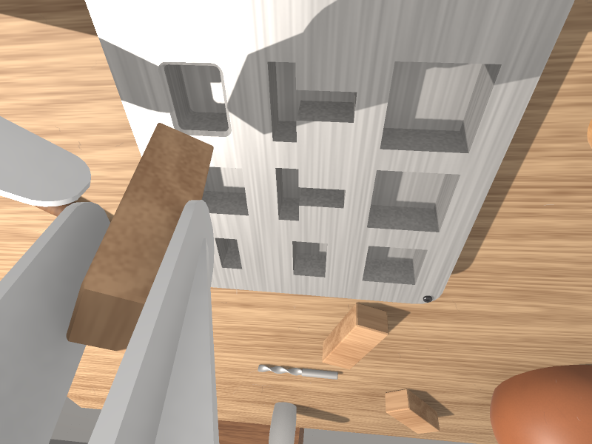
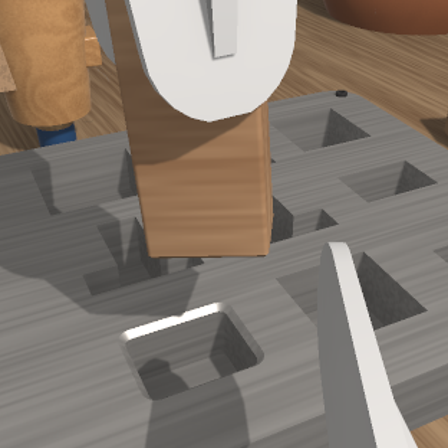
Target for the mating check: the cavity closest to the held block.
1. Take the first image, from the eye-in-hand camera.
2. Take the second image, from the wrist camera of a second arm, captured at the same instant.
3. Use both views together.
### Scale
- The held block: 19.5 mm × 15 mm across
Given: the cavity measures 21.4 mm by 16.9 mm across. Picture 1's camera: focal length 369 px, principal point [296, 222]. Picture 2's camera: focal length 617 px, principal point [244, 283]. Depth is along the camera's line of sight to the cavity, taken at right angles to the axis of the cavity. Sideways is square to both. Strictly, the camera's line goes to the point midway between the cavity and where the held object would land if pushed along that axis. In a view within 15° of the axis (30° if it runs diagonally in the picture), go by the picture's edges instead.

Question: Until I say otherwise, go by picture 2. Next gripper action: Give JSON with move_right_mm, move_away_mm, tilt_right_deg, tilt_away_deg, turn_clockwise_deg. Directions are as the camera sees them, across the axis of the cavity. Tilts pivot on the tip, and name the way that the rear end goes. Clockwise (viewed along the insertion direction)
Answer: {"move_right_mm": -5.3, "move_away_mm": -2.1, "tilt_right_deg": 3, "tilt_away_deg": -7, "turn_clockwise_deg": -31}
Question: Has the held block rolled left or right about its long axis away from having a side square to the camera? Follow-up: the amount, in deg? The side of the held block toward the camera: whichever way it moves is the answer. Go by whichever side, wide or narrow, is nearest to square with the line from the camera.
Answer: 10° left
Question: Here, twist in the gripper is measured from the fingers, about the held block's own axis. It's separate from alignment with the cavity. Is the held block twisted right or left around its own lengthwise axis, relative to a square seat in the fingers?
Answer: Left
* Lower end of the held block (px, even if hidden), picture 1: [175, 160]
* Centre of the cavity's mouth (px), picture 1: [196, 101]
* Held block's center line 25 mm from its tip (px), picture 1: [153, 224]
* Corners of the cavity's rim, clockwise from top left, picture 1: [161, 66], [217, 67], [228, 133], [178, 131]
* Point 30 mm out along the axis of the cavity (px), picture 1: [161, 157]
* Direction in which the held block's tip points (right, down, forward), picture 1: [-0.03, -0.69, 0.72]
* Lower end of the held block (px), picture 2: [213, 237]
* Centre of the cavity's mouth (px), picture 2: [190, 347]
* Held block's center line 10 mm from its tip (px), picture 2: [208, 182]
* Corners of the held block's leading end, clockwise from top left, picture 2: [169, 221], [269, 218], [264, 256], [152, 258]
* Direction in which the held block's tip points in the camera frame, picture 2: [0.07, 0.85, 0.52]
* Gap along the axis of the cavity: 23.3 mm
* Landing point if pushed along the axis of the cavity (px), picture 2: [217, 337]
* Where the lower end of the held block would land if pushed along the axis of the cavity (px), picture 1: [200, 118]
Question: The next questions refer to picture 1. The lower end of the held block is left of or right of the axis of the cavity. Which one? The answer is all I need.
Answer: Right
